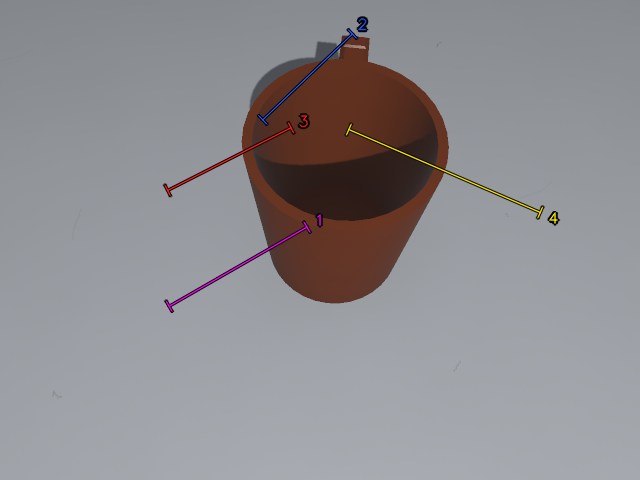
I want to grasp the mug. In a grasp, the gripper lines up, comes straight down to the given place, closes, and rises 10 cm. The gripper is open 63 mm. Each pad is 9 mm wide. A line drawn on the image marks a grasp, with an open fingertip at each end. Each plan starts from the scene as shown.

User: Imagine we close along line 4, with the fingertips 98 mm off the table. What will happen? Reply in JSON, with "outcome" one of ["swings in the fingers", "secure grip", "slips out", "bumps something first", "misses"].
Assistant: {"outcome": "misses"}

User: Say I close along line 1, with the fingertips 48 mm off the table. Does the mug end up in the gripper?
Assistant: Yes
